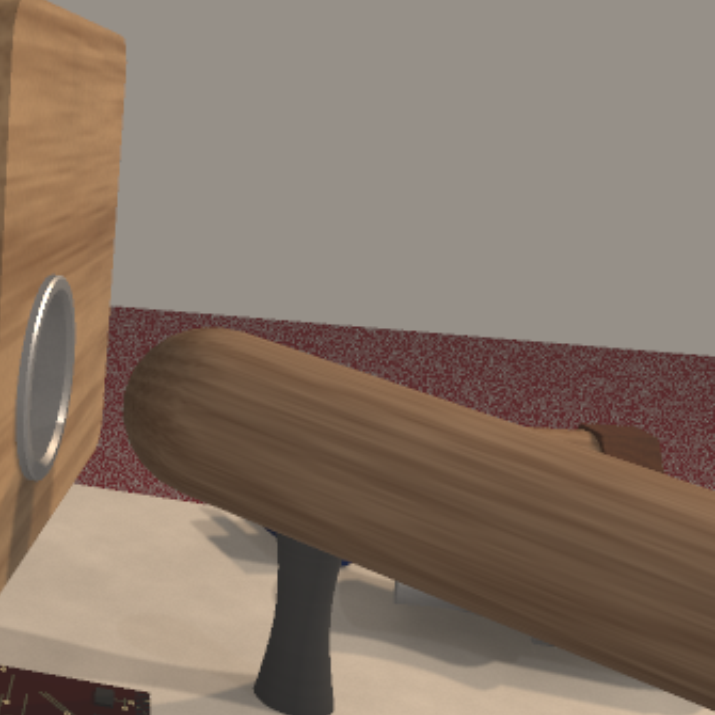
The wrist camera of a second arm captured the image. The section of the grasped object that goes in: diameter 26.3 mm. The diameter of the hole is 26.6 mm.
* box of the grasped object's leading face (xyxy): [123, 366, 135, 397]
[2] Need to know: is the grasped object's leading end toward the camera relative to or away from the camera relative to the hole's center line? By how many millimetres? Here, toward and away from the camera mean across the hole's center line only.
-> 5.2 mm away
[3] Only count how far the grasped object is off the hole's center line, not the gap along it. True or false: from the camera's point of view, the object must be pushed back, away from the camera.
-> False
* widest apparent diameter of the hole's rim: 168 px
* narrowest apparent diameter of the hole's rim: 35 px
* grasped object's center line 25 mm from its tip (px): (296, 444)
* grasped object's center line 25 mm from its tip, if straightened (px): (306, 403)
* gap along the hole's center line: 10.8 mm
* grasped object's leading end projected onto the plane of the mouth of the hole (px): (60, 373)
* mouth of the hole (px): (53, 378)
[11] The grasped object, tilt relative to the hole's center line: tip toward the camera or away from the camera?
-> toward
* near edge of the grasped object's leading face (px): (128, 381)
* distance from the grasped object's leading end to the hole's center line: 5.3 mm
